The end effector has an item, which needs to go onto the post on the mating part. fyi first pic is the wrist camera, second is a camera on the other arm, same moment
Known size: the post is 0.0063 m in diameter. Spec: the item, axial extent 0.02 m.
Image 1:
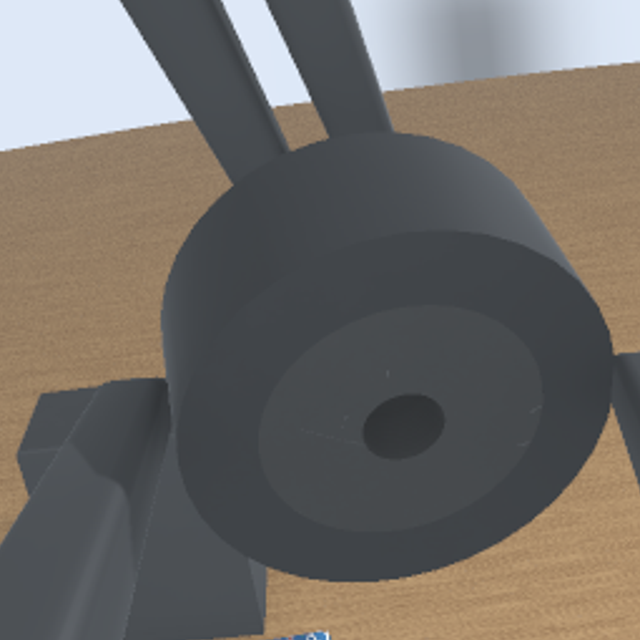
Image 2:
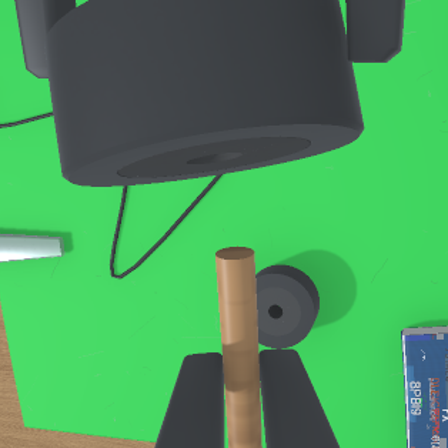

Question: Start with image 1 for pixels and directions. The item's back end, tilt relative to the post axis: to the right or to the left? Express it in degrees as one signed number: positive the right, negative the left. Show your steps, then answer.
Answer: Leading end at [359, 309]
20 mm back along its center line: [403, 426]
If it were straight, that would be at [358, 380]
The difference has a component of 46.1 px to the right
At about 10.46 px/mm, that's 46.1 / 10.46 = 4.4 mm
Its back end leans asin(4.4 / 20) = 13° that way, so its leading end points to the left
Answer: 13
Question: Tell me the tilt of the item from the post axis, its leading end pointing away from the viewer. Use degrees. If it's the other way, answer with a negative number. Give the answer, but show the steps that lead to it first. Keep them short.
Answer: Leading end at [359, 309]
20 mm back along its center line: [403, 426]
If it were straight, that would be at [358, 380]
The difference has a component of 50.8 px away from the viewer
At about 9.6 px/mm, that's 50.8 / 9.6 = 5.3 mm
Its back end leans asin(5.3 / 20) = 15° that way, so its leading end points toward the viewer
Answer: -15
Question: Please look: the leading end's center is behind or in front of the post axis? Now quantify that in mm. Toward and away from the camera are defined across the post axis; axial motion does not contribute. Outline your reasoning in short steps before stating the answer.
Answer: Image 1: leading end at [359, 309], post at [360, 305]
Image 2: leading end at [214, 158], post at [234, 252]
Let g be the gap along the axis, d the offset away from image 1's camera, and s the offset to the right in image 1
s ≈ 0.0 mm
In image 1 it looks 0.5 mm out along the axis: 0.33 g + 0.94 d = 0.5
In image 2 it looks 13.9 mm out along the axis: 0.94 g + 0.31 d + 0.14 s = 13.9
Solving: g = 16.5 mm, d = -5.3 mm
Answer: 5.3 mm in front
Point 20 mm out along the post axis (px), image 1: [359, 365]
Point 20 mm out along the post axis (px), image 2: [226, 129]
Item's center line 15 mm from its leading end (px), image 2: [198, 61]
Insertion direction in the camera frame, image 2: [0.08, 0.89, 0.46]
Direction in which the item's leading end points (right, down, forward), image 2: [0.16, 0.98, 0.13]
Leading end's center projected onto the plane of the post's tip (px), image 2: [221, 264]
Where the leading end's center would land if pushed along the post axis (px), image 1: [360, 265]
